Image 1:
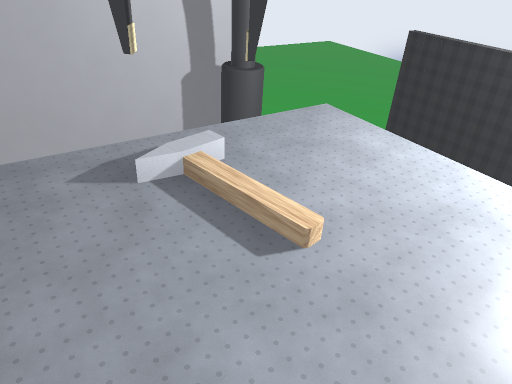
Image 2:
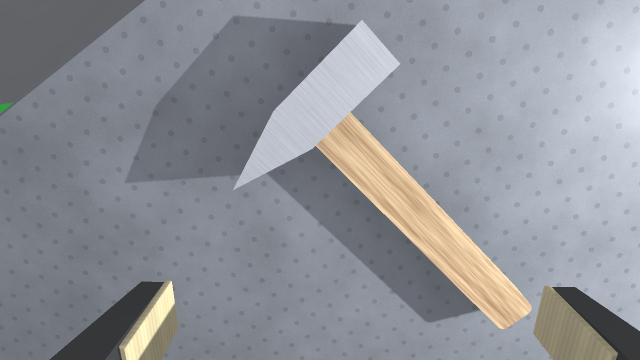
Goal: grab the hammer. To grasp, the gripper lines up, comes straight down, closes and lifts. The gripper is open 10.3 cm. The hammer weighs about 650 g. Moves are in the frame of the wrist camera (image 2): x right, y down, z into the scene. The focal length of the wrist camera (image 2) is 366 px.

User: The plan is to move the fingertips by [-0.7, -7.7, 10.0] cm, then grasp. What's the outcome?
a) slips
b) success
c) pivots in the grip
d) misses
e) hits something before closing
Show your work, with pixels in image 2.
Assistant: Open fingertips: [234, 105] and [418, 107]
Their height above the table: 1.9 cm
Way in: clear.
The fingers overlap it by 1.0 cm from their tips.
Width at the pads: 5.2 cm
Once gripped, the pads press on it about 30° from head-on.
Weight: about 650 g
Center of mass: [329, 116], 0.8 cm horizontally from the middle of where it's gripped
The pads can hold that.
Answer: b

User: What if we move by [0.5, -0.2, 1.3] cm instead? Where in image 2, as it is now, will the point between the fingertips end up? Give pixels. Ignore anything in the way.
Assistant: [368, 287]

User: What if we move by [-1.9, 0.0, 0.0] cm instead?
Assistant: [287, 306]
